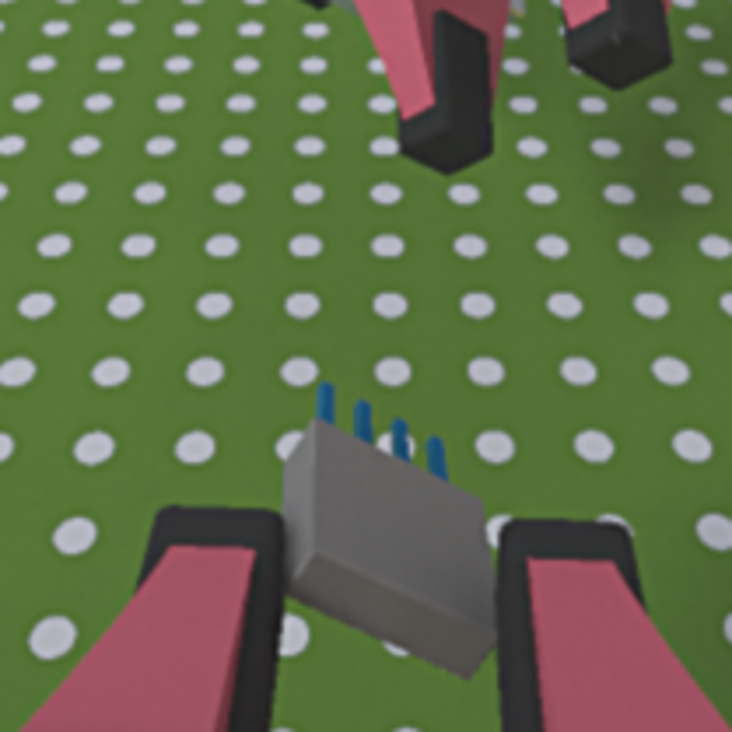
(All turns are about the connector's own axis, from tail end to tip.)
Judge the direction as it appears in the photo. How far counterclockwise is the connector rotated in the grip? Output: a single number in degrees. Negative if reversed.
-30
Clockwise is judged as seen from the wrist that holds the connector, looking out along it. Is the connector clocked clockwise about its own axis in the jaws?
Yes
